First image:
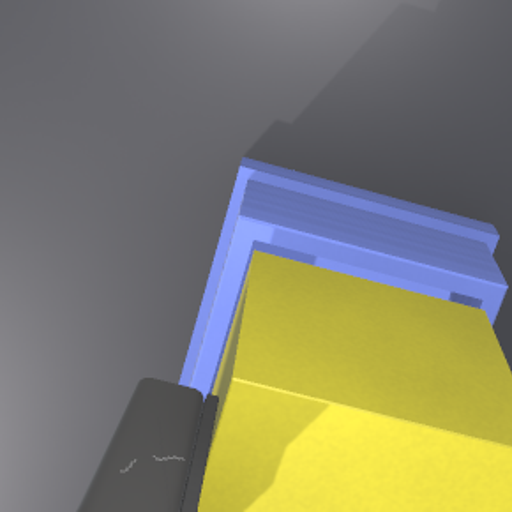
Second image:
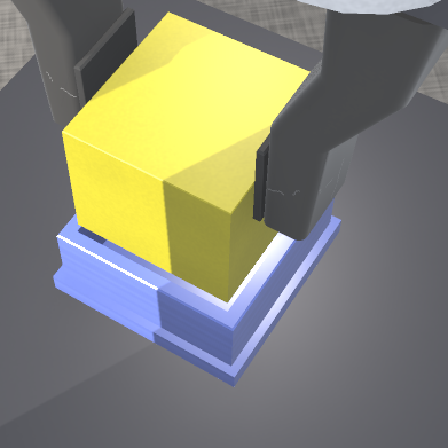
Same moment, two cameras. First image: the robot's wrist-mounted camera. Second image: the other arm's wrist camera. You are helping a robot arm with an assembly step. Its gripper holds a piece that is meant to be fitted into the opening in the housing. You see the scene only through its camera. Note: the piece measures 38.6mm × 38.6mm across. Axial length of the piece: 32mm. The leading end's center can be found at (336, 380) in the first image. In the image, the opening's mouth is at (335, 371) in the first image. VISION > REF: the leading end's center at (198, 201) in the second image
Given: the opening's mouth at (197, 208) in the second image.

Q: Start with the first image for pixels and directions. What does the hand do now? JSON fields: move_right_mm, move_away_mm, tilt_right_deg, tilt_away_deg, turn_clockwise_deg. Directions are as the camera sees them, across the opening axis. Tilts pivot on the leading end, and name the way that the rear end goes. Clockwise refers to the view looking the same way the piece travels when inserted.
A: {"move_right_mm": -0.1, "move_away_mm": 0.0, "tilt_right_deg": 0, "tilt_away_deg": 0, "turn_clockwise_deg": 0}

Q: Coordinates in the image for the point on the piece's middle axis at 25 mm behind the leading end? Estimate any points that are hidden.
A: (342, 501)

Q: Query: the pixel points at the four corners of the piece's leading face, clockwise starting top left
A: (254, 249), (484, 309), (410, 499), (195, 447)

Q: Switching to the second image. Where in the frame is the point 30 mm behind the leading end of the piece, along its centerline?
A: (197, 111)

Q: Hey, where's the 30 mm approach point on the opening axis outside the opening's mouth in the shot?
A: (197, 119)

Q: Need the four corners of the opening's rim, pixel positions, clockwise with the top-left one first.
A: (171, 117), (317, 184), (227, 311), (77, 231)

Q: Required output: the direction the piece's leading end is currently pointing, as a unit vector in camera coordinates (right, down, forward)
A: [0.07, 0.54, 0.84]

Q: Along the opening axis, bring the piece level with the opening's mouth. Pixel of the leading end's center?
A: (198, 208)

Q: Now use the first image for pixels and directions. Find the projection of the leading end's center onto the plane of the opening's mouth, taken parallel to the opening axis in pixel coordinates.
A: (335, 371)
